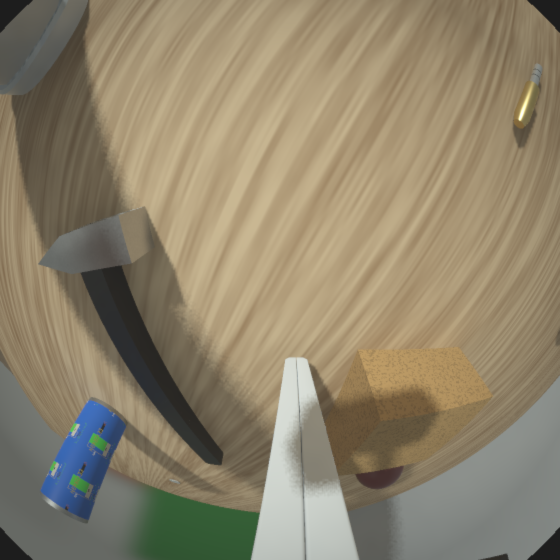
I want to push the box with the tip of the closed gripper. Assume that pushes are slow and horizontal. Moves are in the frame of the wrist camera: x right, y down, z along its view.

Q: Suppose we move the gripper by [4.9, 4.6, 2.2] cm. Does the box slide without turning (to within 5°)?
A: No

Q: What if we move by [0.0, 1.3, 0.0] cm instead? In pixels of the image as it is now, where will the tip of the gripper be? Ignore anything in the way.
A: [295, 382]

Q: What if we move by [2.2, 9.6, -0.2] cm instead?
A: [324, 483]

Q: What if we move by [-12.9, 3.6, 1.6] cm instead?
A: [118, 383]
